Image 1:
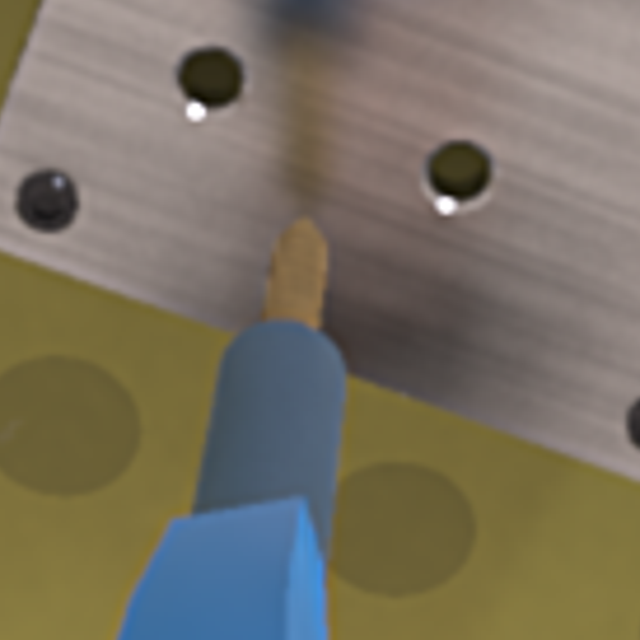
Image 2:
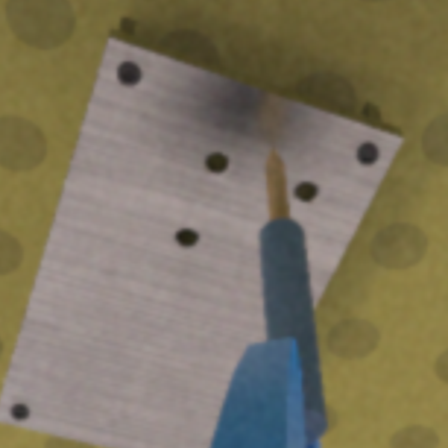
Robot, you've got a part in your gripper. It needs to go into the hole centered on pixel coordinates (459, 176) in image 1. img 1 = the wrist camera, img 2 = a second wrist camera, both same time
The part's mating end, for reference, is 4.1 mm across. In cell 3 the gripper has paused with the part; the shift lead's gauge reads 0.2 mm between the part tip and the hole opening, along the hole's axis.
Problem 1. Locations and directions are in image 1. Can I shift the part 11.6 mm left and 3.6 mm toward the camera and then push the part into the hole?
Not yet. That move goes the wrong way. Tilt the part's tail end 4 degrees away from the camera, pivoting on its tip. Move the part 11.6 mm right and 3.6 mm toward the camera. Then guide it straight in.
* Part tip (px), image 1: (304, 220)
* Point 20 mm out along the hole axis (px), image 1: (464, 304)
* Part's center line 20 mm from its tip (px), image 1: (288, 330)
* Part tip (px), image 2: (273, 148)
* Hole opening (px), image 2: (217, 164)
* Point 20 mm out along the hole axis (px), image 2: (215, 220)
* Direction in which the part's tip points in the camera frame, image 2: [-0.06, -0.73, 0.68]
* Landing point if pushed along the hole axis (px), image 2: (273, 147)
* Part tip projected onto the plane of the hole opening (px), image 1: (304, 219)

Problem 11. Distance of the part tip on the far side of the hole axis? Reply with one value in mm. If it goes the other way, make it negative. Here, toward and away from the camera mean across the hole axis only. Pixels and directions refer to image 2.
-3.9

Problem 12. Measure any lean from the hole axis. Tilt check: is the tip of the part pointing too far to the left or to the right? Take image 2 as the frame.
left

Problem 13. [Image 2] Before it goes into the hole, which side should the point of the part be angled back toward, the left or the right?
It should be angled back toward the right.
